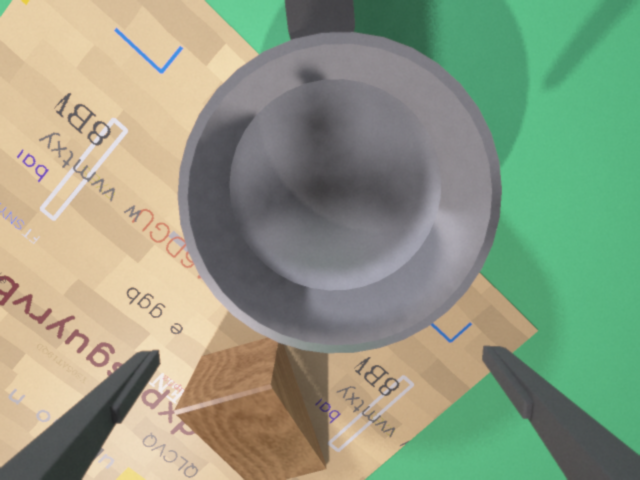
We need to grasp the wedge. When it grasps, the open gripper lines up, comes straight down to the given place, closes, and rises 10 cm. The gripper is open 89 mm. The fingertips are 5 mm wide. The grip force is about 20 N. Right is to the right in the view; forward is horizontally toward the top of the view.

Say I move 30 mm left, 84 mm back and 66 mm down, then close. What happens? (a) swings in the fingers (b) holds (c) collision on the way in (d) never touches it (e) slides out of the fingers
e

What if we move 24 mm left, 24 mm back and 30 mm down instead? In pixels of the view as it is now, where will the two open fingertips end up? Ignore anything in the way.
(126, 373) and (376, 370)

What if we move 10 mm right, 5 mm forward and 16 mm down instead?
(209, 316) and (497, 313)

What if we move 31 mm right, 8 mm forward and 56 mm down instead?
(286, 266) and (512, 263)

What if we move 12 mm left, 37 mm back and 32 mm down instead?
(166, 404) and (408, 401)
